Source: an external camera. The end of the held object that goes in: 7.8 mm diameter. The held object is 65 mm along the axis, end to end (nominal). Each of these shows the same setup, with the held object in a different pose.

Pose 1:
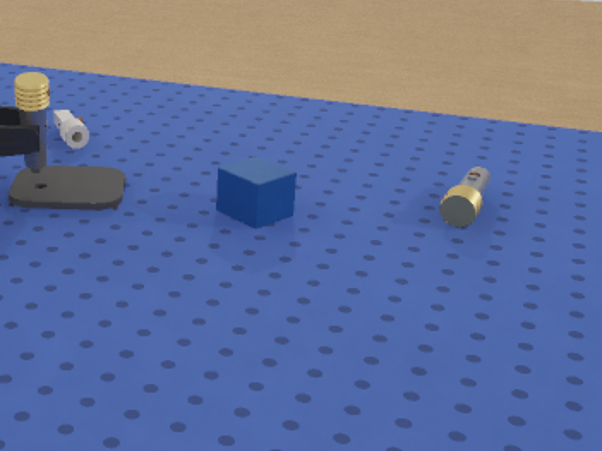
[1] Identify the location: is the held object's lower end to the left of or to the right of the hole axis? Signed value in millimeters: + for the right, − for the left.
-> -2.4

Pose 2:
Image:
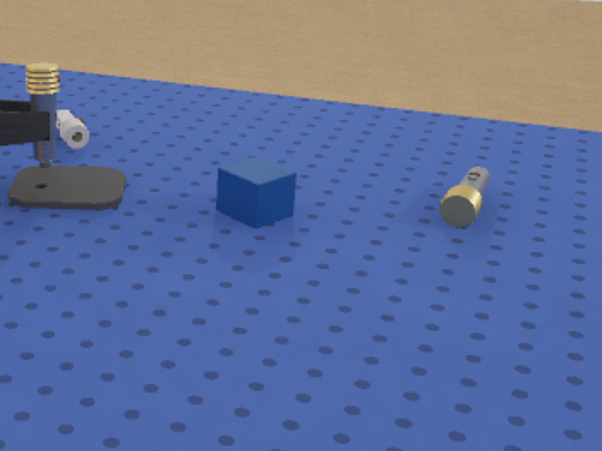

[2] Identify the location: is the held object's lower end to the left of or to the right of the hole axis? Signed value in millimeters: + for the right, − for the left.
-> 3.4

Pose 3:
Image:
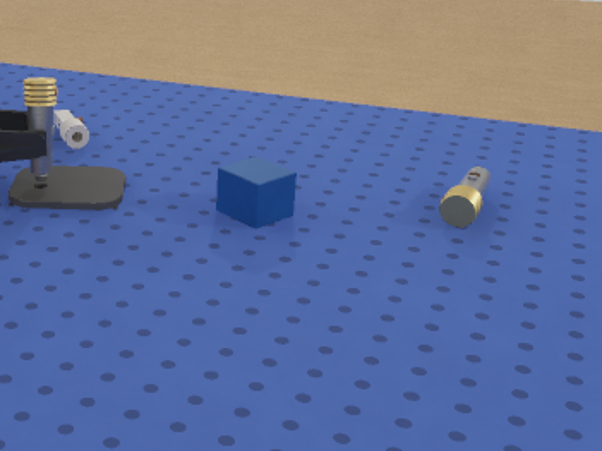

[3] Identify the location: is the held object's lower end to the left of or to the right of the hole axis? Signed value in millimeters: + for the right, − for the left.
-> 0.8
